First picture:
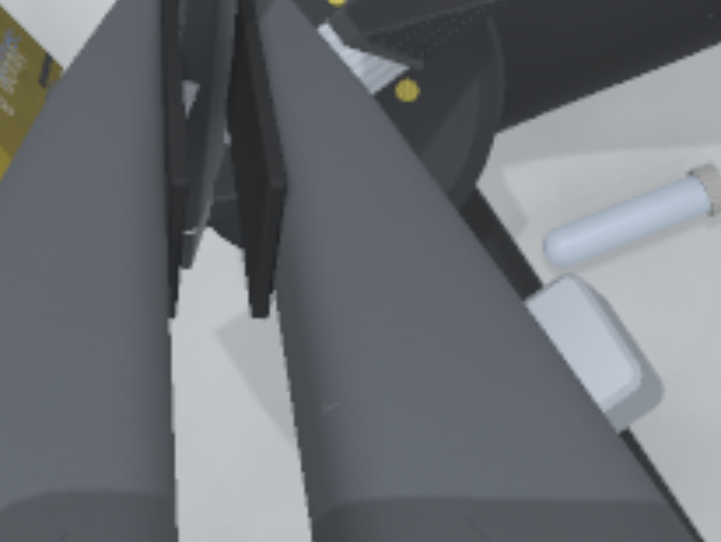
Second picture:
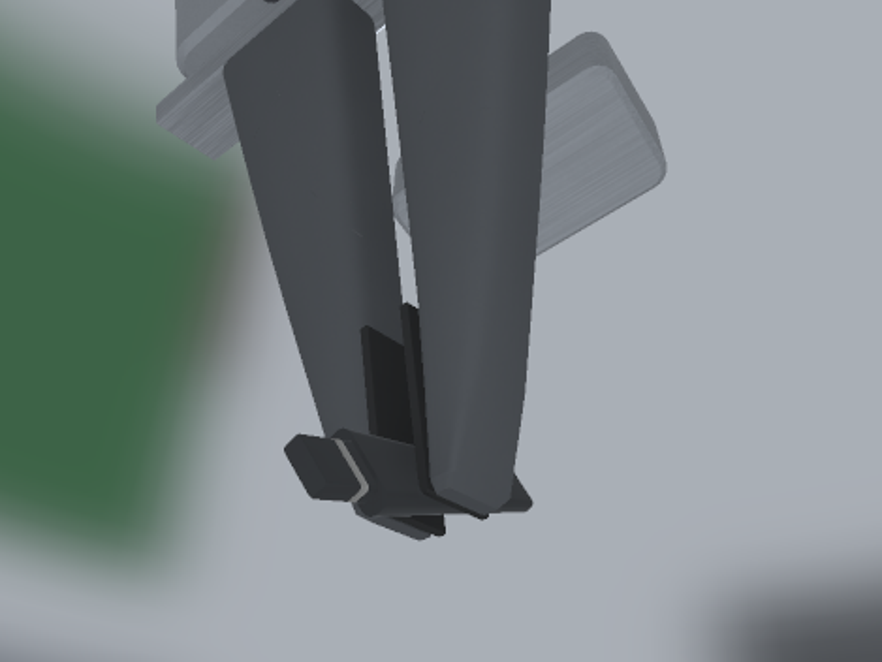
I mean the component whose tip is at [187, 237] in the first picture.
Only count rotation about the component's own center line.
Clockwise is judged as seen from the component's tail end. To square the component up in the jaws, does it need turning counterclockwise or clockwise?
Counterclockwise
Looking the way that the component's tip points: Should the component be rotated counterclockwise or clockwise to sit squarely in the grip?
Counterclockwise
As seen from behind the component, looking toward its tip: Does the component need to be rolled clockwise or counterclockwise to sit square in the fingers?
Counterclockwise
